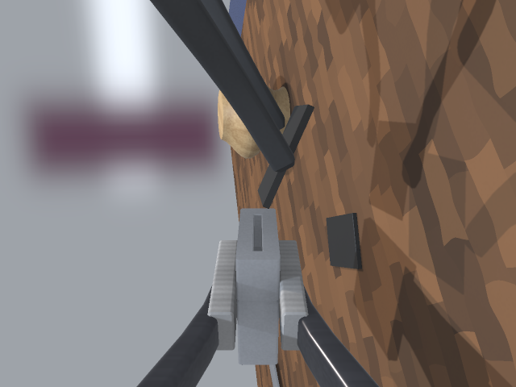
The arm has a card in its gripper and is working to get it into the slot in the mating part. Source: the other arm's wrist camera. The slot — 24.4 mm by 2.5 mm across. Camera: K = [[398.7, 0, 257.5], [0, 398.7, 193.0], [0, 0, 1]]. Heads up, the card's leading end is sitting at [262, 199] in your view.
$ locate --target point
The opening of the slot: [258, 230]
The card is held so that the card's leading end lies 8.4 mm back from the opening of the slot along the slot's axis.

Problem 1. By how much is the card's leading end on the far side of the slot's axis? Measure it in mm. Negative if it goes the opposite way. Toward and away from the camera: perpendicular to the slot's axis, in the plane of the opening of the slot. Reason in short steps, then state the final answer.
Leading end at [262, 199], slot at [258, 230]
Gap along the axis ≈ 8.4 mm
Pushed straight in, it lands at [262, 222]
Its miss has a component of 8.1 px away from the camera
Scale that way ≈ 1.4 px/mm
Offset = 8.1 / 1.4 = 5.8 mm
Final answer: 5.8

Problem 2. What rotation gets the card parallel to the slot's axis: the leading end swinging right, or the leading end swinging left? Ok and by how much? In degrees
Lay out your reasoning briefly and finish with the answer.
Leading end at [262, 199]
30 mm back along its center line: [301, 112]
If it were straight, that would be at [263, 105]
The difference has a component of 39.4 px right
At about 3.3 px/mm, that's 39.4 / 3.3 = 11.9 mm
Its tail end leans asin(11.9 / 30) = 23° that way, so its leading end points left
Final answer: right, 23°

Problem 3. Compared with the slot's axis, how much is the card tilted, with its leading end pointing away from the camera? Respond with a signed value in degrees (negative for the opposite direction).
-13

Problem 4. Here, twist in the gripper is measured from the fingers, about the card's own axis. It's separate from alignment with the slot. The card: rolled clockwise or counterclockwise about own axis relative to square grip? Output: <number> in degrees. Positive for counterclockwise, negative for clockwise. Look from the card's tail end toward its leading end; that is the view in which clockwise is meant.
-6
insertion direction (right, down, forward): [0.00, 0.93, 0.38]
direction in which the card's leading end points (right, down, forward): [-0.40, 0.90, 0.16]
